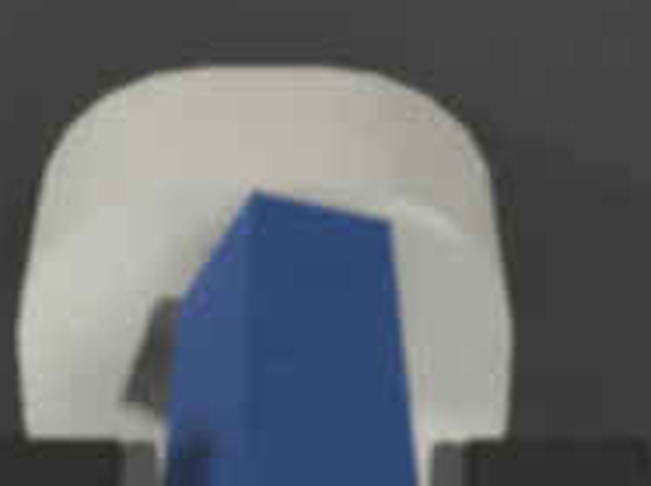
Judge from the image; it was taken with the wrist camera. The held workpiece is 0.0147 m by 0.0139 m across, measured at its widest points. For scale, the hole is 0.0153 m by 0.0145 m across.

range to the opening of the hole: 12.9 cm

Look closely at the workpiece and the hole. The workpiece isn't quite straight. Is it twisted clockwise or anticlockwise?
clockwise
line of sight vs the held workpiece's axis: 31.2 degrees
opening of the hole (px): (233, 376)

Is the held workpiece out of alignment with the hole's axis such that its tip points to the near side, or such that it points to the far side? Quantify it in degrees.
far side, 12.3 degrees

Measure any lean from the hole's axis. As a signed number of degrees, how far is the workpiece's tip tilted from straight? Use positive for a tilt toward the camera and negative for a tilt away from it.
-12.3°

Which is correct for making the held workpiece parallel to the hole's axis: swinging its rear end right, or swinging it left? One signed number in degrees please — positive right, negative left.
0.1
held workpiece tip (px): (299, 291)

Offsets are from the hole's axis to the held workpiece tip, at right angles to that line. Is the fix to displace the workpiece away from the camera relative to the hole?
Yes
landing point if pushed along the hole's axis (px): (299, 272)
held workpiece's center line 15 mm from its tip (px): (301, 438)
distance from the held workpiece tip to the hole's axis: 10.0 mm
